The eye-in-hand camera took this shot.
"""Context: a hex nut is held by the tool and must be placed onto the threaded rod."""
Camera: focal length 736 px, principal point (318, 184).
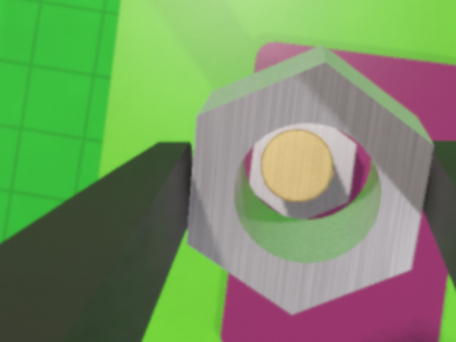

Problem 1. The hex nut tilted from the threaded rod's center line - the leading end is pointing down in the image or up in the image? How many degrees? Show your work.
Leading end at (307, 160)
10 mm back along its center line: (307, 179)
If it were straight, that would be at (305, 159)
The difference has a component of 20.5 px down in the image
At about 6.83 px/mm, that's 20.5 / 6.83 = 3.0 mm
Its rear end leans asin(3.0 / 10) = 17° that way, so its leading end points up in the image
=> Up, 17°

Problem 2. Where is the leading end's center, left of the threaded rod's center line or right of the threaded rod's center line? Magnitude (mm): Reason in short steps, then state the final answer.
Leading end at (307, 160), threaded rod at (296, 165)
Gap along the axis ≈ 75.7 mm
Pushed straight on, it lands at (316, 165)
Its miss has a component of 19.5 px right
Scale that way ≈ 3.81 px/mm
Offset = 19.5 / 3.81 = 5.1 mm
=> Right, 5.1 mm
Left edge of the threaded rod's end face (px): (262, 165)
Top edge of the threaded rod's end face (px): (296, 130)
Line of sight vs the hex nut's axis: 17°
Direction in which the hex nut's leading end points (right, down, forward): [-0.01, -0.31, 0.95]
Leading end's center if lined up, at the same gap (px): (275, 160)
